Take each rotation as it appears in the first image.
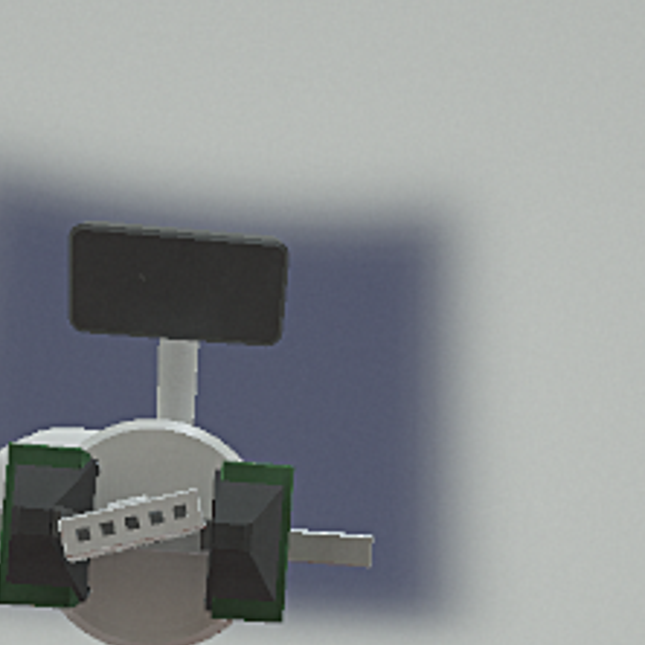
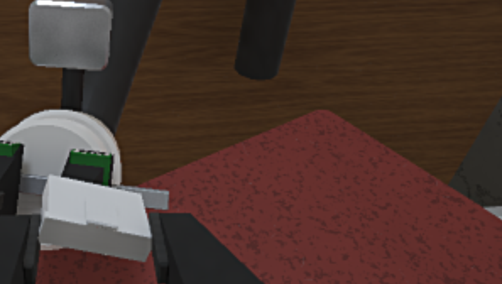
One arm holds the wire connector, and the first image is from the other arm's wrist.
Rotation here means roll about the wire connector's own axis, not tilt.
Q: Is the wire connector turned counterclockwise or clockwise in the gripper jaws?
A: counterclockwise
